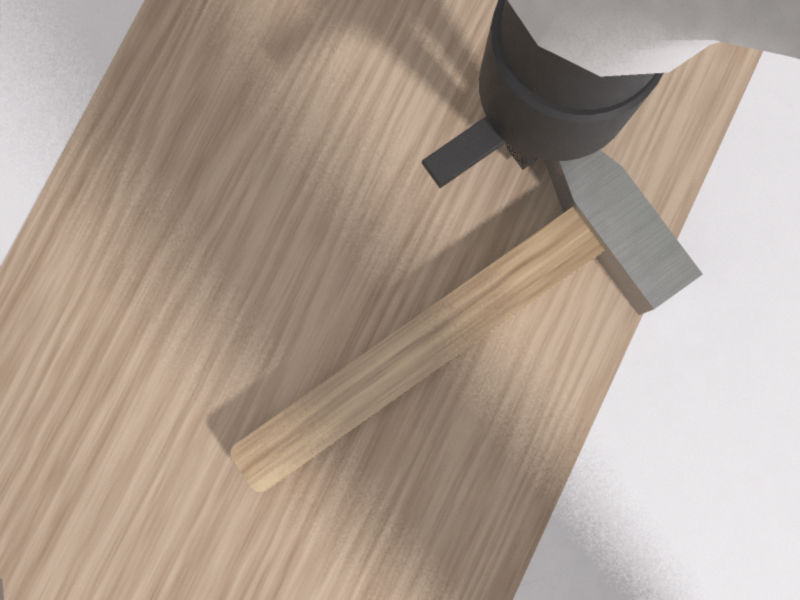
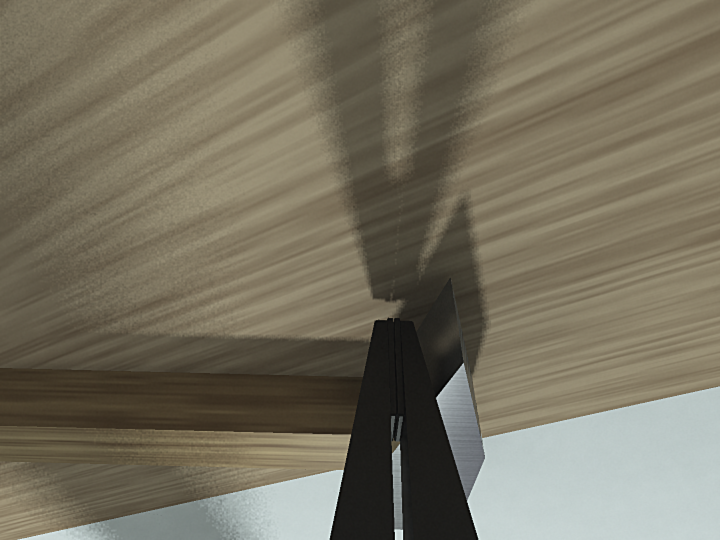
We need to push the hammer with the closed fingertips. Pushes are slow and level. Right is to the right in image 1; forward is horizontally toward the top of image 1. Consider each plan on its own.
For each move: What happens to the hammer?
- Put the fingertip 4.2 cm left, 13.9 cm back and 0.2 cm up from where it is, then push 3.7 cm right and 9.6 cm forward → It slides, and turns clockwise by about 40° (seen from above).
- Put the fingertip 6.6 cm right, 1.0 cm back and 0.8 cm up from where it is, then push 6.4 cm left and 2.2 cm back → It slides, and turns counterclockwise by about 25° (seen from above).
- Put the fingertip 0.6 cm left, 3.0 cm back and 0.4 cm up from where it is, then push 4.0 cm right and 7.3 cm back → It slides, and turns counterclockwise by about 55° (seen from above).
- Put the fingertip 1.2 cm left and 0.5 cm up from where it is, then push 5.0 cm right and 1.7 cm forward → It slides, and turns clockwise by about 30° (seen from above).
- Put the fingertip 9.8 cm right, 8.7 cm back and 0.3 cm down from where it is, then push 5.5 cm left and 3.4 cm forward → It slides along with almost no turn.
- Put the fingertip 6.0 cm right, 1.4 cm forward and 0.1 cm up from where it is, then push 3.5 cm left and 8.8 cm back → It slides along with almost no turn.
